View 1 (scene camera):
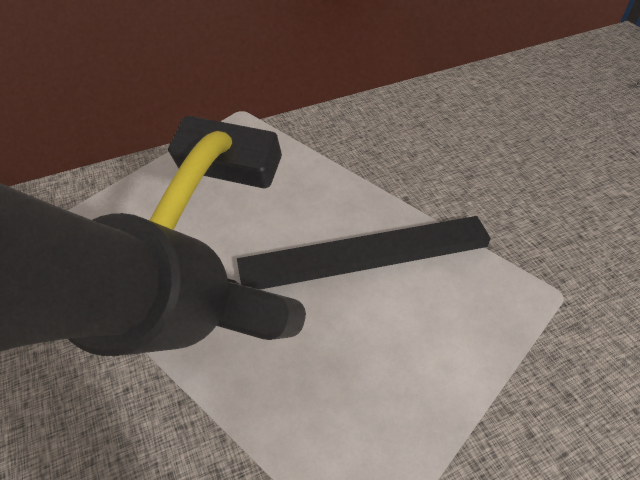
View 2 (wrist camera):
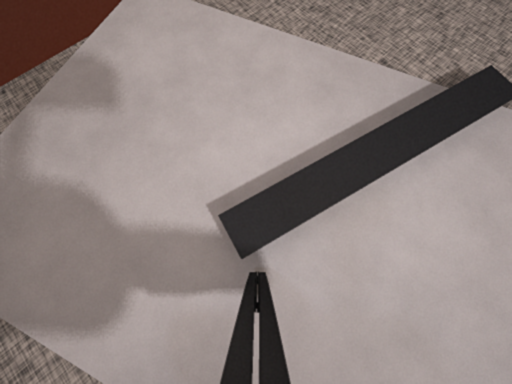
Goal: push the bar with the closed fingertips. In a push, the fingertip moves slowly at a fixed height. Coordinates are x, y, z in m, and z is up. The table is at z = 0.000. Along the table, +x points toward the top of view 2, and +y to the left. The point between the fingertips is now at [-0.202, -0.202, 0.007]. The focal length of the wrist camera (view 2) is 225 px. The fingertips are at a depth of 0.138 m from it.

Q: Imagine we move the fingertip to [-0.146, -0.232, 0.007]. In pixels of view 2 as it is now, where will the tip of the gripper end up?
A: [300, 191]

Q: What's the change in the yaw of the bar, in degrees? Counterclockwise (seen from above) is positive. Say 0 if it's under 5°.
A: -11
